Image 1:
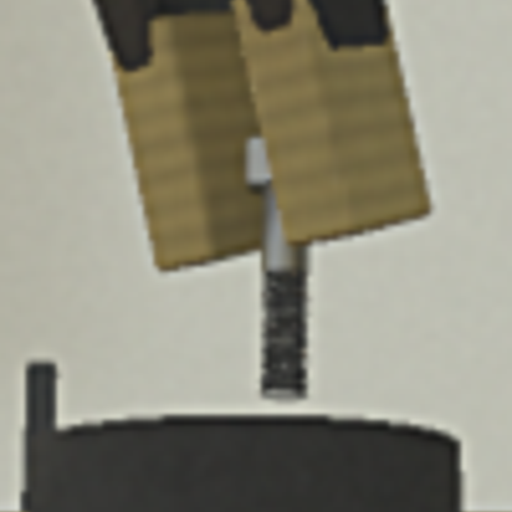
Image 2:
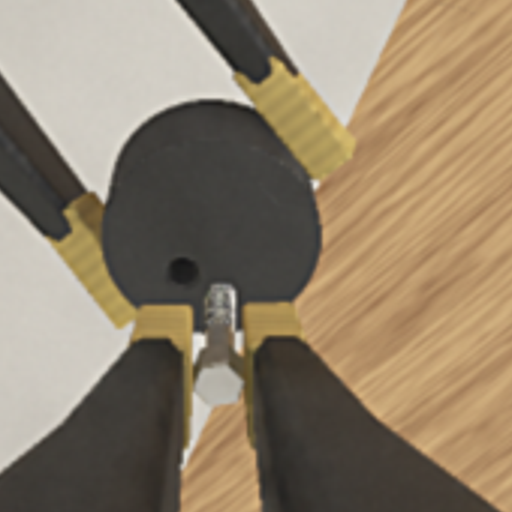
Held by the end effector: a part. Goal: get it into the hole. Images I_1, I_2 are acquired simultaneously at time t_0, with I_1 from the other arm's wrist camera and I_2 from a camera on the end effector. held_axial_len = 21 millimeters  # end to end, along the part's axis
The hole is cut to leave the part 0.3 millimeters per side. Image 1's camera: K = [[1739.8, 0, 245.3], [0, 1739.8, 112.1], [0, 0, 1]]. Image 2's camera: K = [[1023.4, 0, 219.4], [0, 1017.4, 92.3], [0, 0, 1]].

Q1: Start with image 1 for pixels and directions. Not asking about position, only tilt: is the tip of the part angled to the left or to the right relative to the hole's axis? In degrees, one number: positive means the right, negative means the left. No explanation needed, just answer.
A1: -1
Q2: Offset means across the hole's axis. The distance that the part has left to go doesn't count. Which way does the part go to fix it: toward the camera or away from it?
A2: Toward the camera, 4.2 mm.
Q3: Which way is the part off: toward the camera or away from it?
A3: Away from the camera, 4.2 mm.
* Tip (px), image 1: (284, 397)
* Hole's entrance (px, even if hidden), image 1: (332, 446)
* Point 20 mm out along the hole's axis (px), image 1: (328, 189)
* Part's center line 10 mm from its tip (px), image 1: (285, 272)
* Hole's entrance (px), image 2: (182, 273)
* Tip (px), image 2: (221, 294)
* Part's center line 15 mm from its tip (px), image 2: (219, 357)
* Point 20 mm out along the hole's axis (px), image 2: (179, 354)
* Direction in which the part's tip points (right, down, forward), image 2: [0.02, -0.35, 0.94]
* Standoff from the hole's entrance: 4.3 mm
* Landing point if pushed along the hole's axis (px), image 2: (220, 278)
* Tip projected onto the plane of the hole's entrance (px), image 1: (284, 453)
